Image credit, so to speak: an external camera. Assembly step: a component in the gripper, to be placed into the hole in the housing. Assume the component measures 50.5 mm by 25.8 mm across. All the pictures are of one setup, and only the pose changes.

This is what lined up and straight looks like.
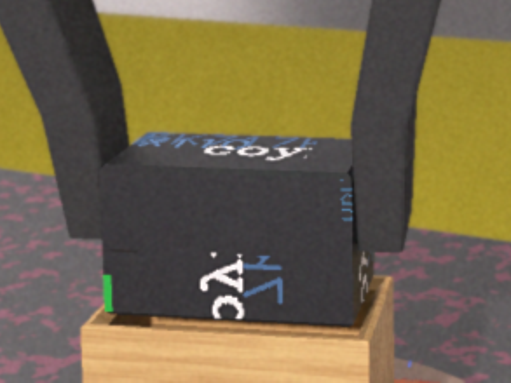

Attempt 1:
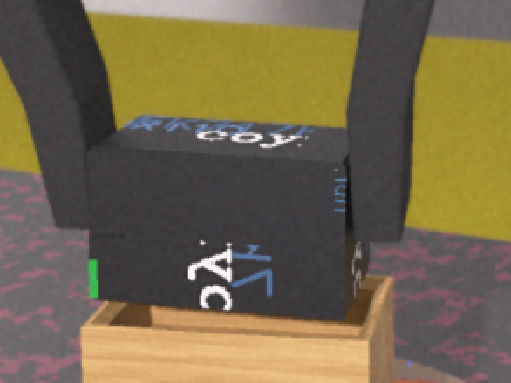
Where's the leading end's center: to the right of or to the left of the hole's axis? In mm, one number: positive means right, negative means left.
-2

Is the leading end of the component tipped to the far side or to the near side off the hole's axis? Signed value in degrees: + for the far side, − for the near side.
0

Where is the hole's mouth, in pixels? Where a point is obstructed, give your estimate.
[244, 299]

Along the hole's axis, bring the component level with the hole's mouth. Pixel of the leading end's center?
[235, 312]

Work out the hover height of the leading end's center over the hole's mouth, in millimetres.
5 mm

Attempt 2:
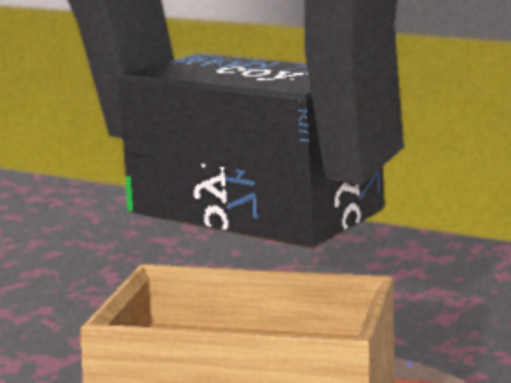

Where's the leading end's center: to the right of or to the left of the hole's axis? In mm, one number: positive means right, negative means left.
3

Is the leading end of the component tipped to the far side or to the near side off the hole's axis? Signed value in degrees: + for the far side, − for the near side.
0

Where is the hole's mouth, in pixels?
[244, 299]

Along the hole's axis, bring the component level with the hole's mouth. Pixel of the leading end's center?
[256, 277]

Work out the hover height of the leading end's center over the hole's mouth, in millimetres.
15 mm

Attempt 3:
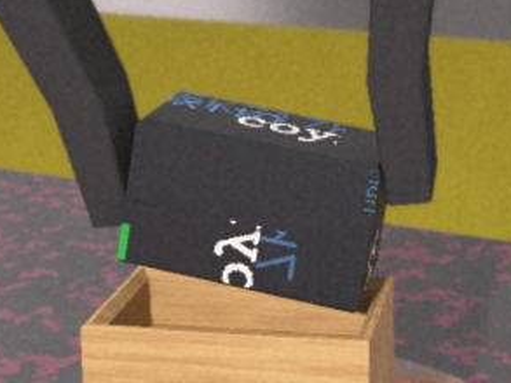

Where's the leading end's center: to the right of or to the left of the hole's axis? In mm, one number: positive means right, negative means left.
2

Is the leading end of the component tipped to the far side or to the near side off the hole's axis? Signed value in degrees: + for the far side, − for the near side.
2

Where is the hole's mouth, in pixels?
[244, 299]

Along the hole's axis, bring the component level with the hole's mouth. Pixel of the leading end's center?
[251, 286]

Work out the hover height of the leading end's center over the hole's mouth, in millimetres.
5 mm

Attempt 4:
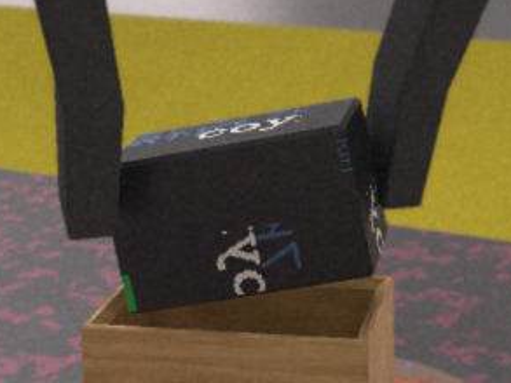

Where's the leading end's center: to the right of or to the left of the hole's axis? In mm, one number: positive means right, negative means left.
4

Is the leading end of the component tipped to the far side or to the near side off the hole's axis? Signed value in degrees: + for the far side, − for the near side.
-3

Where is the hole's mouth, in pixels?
[244, 299]

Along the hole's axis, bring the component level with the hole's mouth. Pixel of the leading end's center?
[265, 296]

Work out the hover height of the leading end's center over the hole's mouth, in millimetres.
5 mm

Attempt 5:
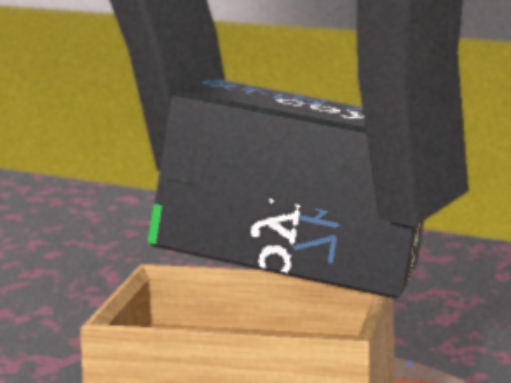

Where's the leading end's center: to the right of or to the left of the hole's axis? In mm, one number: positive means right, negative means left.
9

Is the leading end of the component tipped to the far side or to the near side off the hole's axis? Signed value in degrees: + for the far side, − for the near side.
-4

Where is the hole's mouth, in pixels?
[244, 299]

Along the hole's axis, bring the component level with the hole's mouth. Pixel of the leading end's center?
[288, 309]

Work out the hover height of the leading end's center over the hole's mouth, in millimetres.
11 mm

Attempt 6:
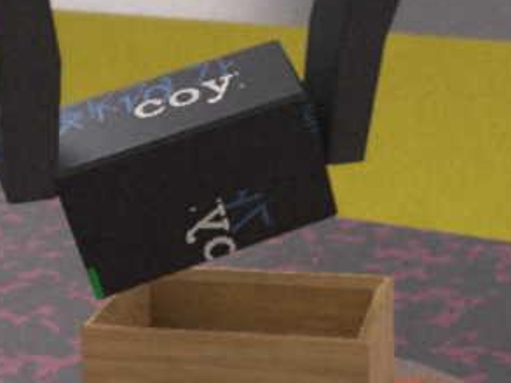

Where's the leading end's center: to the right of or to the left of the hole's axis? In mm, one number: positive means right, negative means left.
-7

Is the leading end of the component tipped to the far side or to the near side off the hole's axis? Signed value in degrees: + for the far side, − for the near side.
17

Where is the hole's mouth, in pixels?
[244, 299]

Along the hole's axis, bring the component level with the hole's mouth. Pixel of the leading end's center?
[211, 288]

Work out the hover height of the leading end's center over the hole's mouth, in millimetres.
14 mm

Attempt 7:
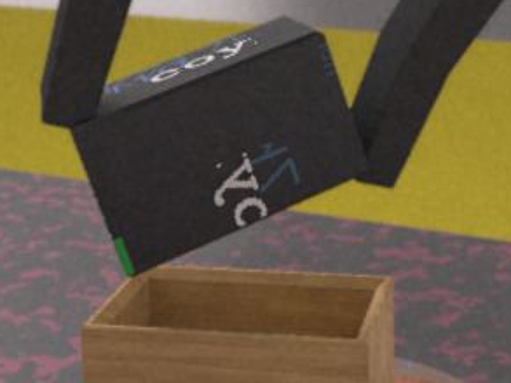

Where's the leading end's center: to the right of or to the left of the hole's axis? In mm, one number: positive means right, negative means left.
-1

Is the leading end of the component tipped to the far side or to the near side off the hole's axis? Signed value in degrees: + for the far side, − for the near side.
2

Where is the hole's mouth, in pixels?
[244, 299]

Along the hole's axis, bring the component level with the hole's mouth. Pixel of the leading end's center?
[241, 306]

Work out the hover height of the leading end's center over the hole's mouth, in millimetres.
21 mm
